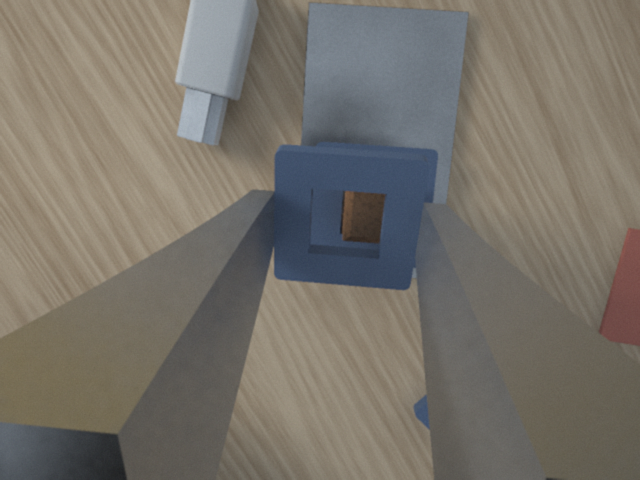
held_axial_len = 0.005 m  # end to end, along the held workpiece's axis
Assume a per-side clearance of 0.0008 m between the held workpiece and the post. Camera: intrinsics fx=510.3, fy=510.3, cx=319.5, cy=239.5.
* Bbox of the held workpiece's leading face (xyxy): [276, 143, 428, 280]
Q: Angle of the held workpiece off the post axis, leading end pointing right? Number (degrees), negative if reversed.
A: 3
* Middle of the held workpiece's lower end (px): (346, 216)
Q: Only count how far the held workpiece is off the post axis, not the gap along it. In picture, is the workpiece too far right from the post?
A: No
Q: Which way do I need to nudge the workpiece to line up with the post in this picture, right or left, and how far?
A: Right, 8.3 mm
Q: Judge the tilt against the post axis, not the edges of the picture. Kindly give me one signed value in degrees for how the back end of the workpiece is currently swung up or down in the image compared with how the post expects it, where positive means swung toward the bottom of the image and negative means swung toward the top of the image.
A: +17°
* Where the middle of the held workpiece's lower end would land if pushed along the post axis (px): (346, 212)
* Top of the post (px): (375, 214)
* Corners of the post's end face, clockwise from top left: (353, 189), (401, 192), (397, 239), (350, 236)
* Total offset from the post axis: 8.3 mm
